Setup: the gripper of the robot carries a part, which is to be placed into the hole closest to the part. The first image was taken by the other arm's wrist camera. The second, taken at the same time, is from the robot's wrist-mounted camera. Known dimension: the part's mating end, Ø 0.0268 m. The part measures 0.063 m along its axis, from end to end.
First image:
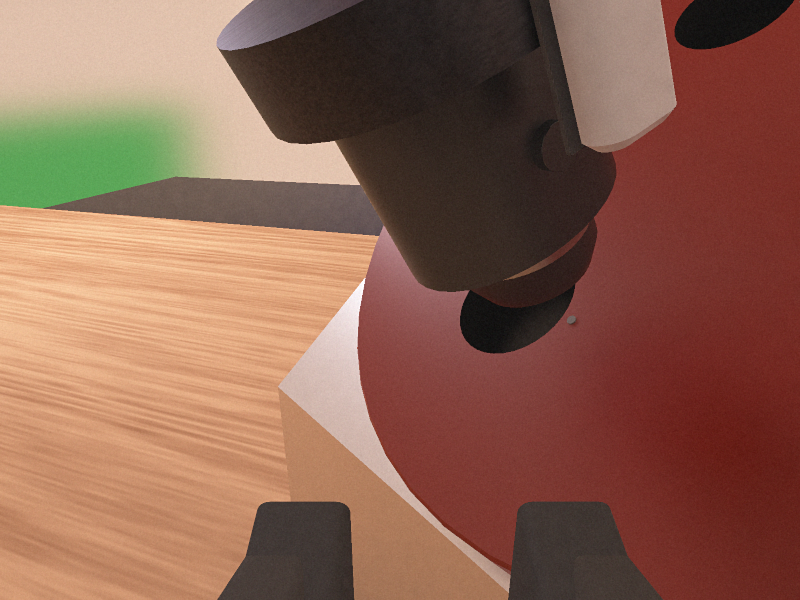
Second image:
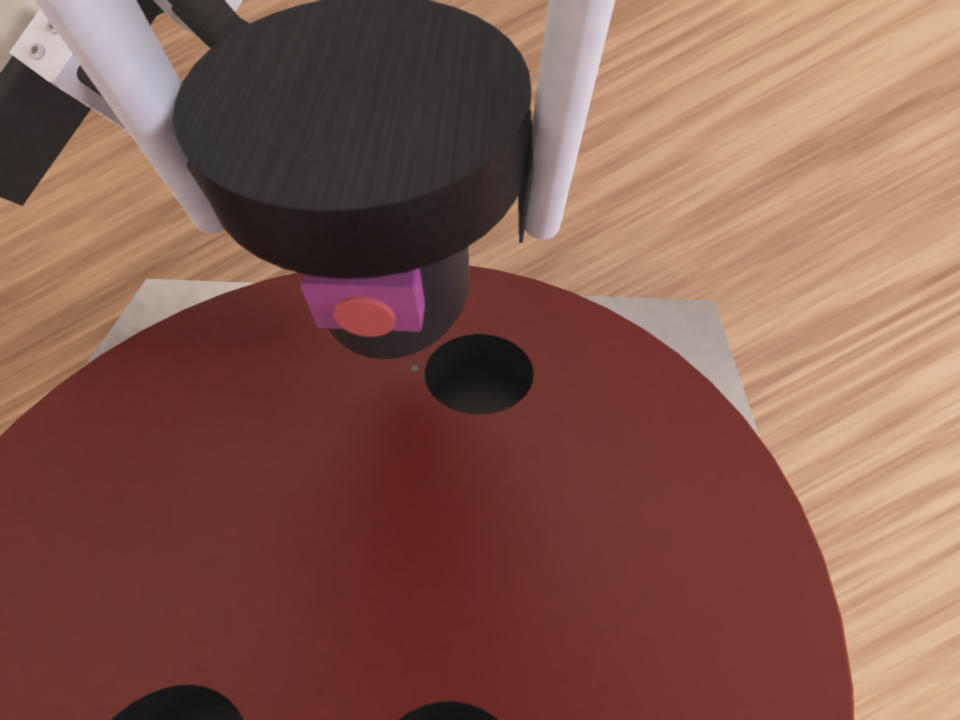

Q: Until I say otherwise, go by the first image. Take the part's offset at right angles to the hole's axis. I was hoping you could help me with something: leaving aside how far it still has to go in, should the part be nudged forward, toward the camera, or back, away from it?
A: back
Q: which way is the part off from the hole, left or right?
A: right
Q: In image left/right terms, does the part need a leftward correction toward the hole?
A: Yes
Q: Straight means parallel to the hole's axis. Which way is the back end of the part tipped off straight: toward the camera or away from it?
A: The back end is tipped away from the camera.
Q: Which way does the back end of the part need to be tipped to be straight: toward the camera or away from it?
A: The back end needs to be tipped toward the camera.
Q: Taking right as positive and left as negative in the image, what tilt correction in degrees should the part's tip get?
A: 11°
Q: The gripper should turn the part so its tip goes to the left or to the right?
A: So the tip goes to the right.
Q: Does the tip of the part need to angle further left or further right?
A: Further right
